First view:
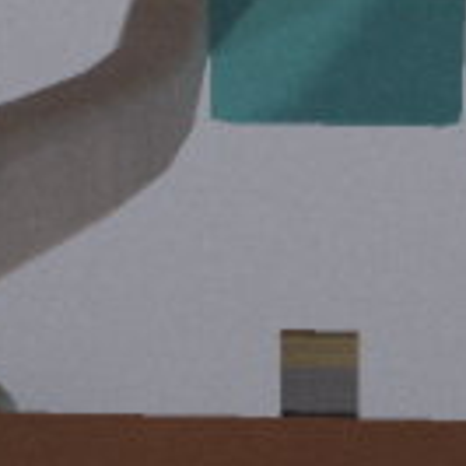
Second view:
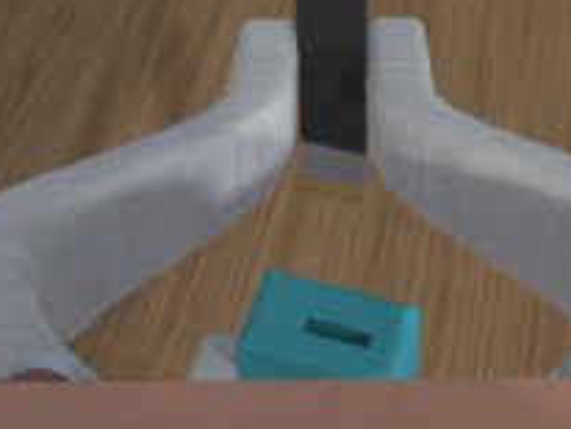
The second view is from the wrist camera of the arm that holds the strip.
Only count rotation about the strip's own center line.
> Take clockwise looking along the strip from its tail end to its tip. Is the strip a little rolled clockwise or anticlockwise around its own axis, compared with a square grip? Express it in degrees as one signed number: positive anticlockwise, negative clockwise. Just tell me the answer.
-16
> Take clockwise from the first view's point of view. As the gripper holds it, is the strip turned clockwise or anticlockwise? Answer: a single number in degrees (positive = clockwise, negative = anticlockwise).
-16
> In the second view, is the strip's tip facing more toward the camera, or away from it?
Away
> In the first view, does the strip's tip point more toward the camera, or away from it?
Toward
